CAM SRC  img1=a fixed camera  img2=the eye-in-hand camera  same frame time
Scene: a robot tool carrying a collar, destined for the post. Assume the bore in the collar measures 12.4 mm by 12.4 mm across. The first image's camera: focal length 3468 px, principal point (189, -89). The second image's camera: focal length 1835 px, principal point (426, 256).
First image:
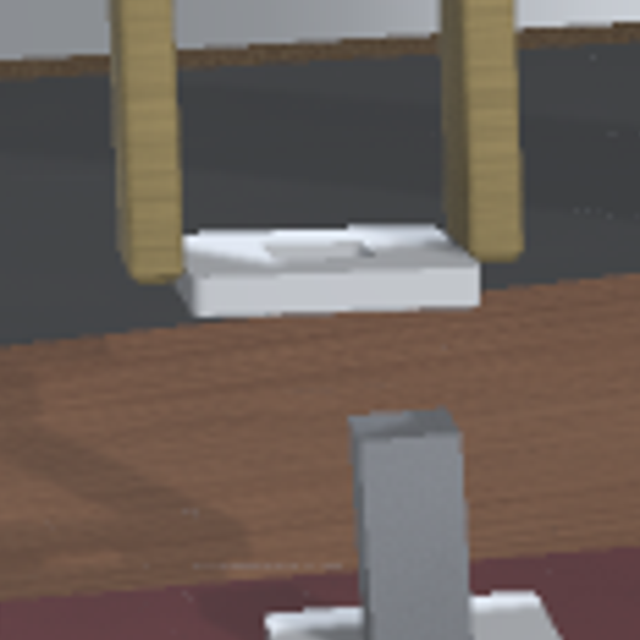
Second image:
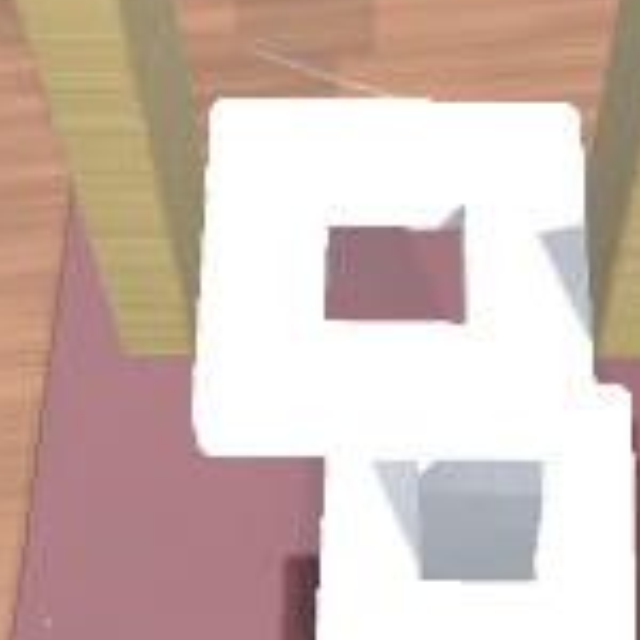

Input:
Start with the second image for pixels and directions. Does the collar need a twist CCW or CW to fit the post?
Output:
It needs a 2° twist CW.
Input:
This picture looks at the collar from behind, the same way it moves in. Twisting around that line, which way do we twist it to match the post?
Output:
Clockwise.
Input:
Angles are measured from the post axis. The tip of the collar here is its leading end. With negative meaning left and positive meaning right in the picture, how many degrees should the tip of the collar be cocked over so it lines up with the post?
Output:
3°
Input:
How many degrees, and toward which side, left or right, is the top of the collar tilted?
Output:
3 degrees, right
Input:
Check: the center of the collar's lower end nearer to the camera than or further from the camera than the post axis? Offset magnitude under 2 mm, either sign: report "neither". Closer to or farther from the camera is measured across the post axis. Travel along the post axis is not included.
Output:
Further
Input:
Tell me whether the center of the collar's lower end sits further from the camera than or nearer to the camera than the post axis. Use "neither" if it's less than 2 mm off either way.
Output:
Further
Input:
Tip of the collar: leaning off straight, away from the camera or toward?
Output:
Toward
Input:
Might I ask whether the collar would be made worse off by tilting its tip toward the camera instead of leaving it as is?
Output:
Yes
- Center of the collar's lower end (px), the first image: (319, 289)
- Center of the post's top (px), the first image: (403, 424)
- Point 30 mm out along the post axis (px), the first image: (388, 178)
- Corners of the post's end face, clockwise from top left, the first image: (348, 416), (446, 407), (460, 433), (360, 441)
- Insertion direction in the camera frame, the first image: [0.07, 0.99, 0.11]
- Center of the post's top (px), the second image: (482, 434)
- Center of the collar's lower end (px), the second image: (394, 286)
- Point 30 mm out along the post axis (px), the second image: (488, 298)
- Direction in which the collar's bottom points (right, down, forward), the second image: [-0.04, 0.50, 0.87]
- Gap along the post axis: 15.5 mm
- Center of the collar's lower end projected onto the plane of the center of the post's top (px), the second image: (398, 355)
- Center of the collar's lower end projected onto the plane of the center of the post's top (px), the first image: (327, 413)
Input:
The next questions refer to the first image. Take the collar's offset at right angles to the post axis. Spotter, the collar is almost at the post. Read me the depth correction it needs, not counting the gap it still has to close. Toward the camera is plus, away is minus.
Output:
+7.1 mm
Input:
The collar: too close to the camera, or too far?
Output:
Too far
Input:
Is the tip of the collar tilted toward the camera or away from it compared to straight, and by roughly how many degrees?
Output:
Toward the camera, 3°
